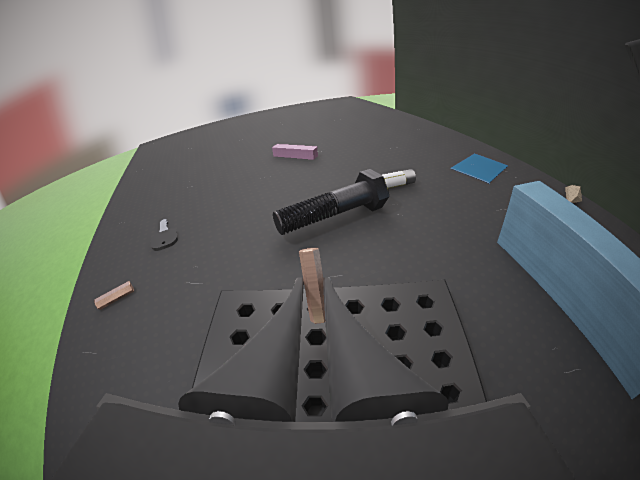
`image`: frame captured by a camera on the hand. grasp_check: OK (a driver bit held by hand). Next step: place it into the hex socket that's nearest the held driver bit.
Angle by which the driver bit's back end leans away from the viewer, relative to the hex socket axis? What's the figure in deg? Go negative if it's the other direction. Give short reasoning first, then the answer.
If it were straight, the driver bit would be seen about 37° from end-on
It's seen about 71° from end-on
Its back end leans 71 - 37 = 34° away from the viewer, so its bottom points toward the viewer
=> 34
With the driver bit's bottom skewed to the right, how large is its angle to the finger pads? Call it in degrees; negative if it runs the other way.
9
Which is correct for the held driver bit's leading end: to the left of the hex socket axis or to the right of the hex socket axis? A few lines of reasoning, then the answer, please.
Bottom at (320, 320), hex socket at (316, 336)
Gap along the axis ≈ 13.6 mm
Pushed straight in, it lands at (322, 337)
Its miss has a component of 5.5 px to the right
Scale that way ≈ 2.02 px/mm
Offset = 5.5 / 2.02 = 2.7 mm
=> Right
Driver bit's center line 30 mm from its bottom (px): (309, 257)
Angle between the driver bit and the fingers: 103°
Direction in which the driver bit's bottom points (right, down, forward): [0.15, 0.99, 0.05]
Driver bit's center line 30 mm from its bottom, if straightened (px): (314, 274)
